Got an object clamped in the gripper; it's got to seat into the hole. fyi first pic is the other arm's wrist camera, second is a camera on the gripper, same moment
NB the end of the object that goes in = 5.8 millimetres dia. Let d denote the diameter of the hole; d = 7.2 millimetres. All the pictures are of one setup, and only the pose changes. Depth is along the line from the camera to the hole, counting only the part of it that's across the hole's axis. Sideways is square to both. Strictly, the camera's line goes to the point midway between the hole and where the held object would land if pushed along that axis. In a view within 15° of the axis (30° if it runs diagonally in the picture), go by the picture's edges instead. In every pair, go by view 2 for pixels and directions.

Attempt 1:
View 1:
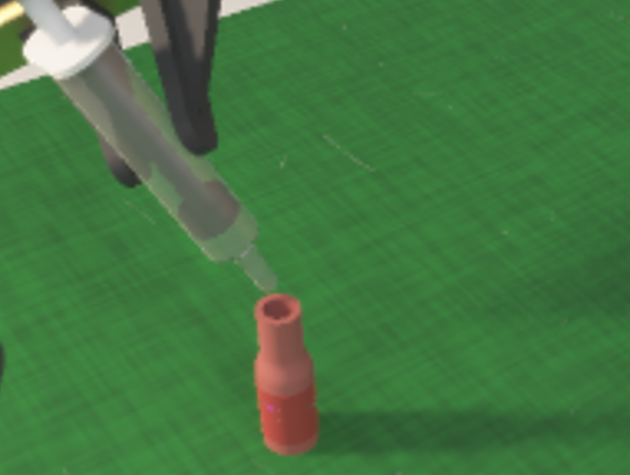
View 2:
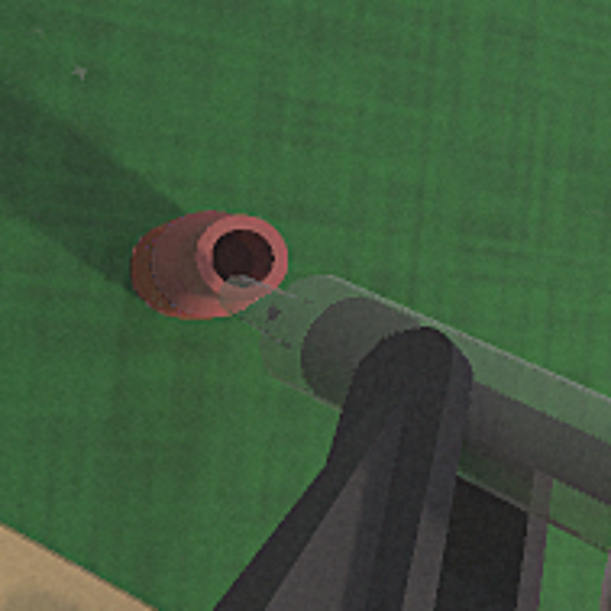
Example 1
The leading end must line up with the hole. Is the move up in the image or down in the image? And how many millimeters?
Up, 4.5 mm
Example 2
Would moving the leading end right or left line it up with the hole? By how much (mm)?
Right, 1.4 mm
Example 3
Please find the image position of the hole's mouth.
(243, 258)
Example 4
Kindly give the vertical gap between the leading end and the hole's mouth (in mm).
3.5 mm

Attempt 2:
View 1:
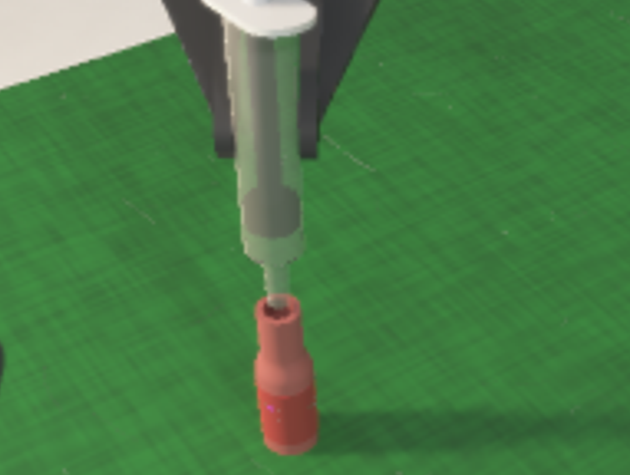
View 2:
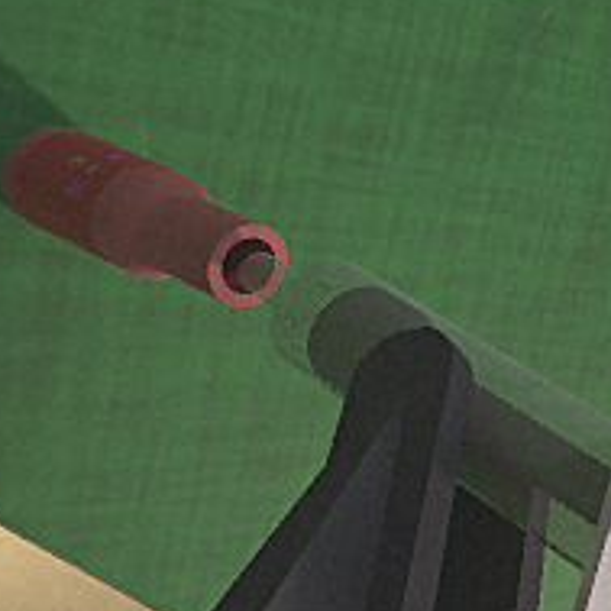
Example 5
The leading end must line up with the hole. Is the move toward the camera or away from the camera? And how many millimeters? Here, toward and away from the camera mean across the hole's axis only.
Away, 0.2 mm
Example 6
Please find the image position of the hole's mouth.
(248, 266)
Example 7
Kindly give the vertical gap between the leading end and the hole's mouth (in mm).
1.8 mm

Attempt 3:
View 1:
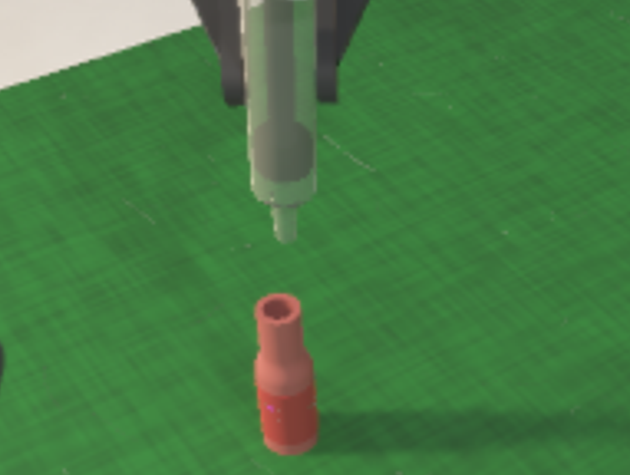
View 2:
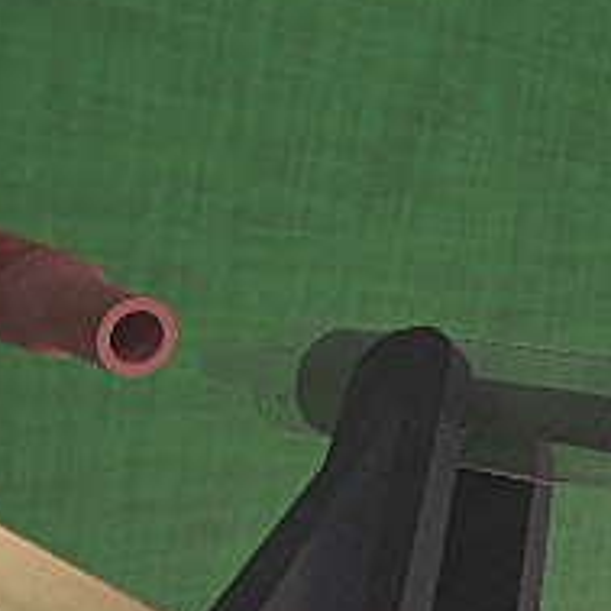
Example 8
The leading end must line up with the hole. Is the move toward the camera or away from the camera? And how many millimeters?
Away, 3.3 mm
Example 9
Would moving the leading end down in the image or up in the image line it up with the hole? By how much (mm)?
Down, 0.6 mm
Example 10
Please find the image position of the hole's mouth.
(137, 337)
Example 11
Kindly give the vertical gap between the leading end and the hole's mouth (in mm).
21.6 mm

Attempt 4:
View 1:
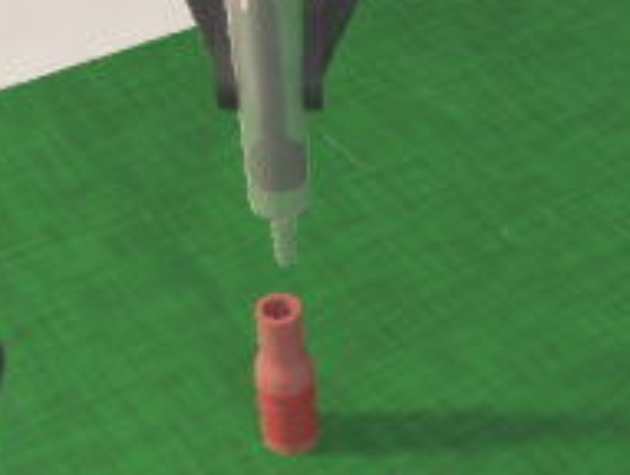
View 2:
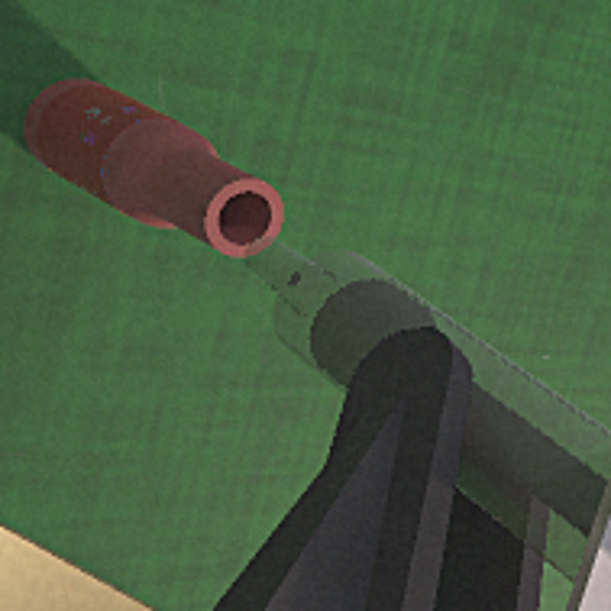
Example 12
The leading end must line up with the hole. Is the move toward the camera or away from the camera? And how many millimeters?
Away, 3.4 mm
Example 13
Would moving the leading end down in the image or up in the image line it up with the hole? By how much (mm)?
Up, 2.8 mm
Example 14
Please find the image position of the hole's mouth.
(245, 218)
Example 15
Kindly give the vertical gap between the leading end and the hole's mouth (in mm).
11.7 mm

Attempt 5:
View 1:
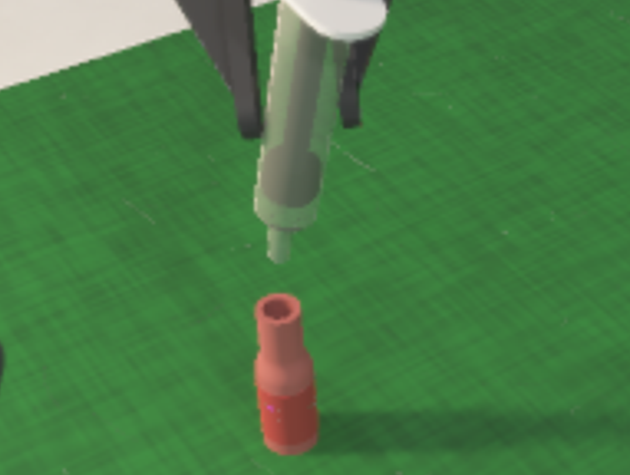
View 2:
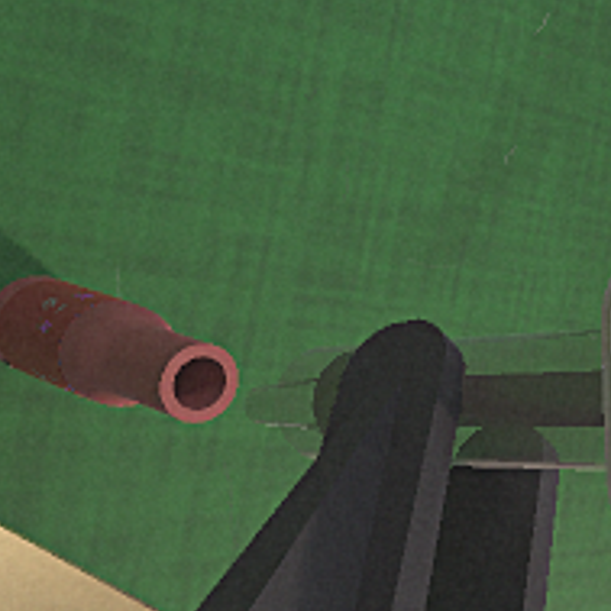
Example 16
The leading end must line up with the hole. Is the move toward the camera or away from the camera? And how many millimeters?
Away, 1.3 mm
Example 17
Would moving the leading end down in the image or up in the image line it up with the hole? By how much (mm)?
Down, 0.2 mm
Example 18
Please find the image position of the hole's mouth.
(200, 383)
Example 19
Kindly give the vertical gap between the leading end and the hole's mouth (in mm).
15.9 mm
